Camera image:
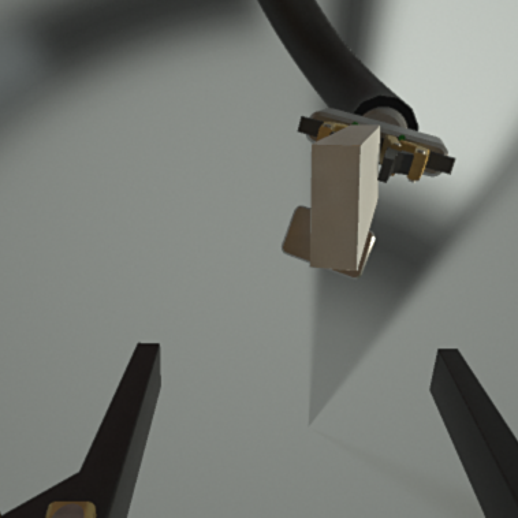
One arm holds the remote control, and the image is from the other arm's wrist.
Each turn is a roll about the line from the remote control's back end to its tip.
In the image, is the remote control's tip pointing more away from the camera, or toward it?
toward
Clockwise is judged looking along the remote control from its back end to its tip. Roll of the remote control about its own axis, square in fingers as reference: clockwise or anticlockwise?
clockwise
